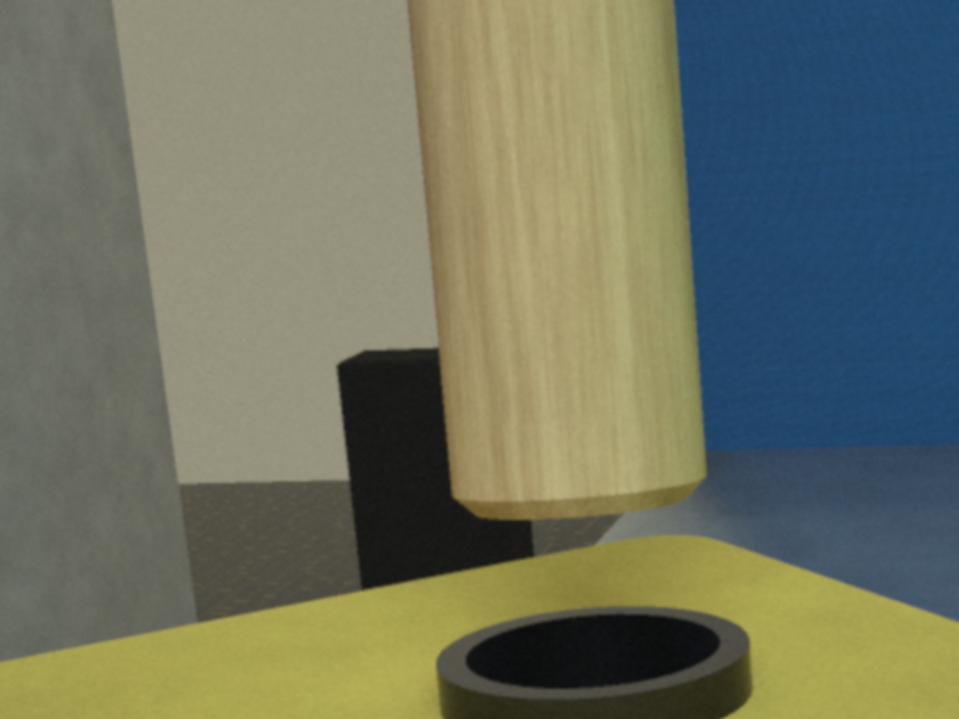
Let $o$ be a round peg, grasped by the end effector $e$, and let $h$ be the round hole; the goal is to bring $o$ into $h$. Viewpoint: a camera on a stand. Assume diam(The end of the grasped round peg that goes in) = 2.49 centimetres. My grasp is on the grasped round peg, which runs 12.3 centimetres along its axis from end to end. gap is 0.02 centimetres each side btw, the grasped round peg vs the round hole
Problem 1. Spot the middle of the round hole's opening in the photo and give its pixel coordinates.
[592, 649]
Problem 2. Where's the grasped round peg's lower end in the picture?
[581, 504]
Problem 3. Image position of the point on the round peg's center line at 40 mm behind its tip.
[547, 84]
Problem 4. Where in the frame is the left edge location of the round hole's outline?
[465, 659]
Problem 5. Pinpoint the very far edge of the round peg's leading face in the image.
[580, 494]
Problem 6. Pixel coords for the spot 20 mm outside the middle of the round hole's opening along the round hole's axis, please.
[577, 450]
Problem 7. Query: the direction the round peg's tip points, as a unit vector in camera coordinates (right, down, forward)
[0.07, 0.98, 0.18]
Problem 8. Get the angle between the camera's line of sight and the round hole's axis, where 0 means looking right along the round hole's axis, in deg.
73.4°
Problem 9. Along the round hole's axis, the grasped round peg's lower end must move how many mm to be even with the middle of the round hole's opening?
14.1 mm
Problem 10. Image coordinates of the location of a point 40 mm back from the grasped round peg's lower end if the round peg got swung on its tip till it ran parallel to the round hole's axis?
[547, 82]
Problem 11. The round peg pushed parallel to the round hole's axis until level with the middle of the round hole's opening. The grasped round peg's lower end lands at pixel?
[592, 642]
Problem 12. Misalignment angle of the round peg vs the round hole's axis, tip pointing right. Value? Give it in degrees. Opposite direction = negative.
0.1
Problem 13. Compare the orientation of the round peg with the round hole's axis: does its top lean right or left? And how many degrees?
left, 0.1°
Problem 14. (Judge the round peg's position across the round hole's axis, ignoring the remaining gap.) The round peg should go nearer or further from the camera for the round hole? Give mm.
Nearer, 2.5 mm.
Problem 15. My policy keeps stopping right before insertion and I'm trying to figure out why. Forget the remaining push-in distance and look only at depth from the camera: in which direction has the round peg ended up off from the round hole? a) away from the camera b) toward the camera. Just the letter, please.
a
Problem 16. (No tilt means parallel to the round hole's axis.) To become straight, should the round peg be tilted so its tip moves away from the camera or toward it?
It should be tilted so its tip moves away from the camera.
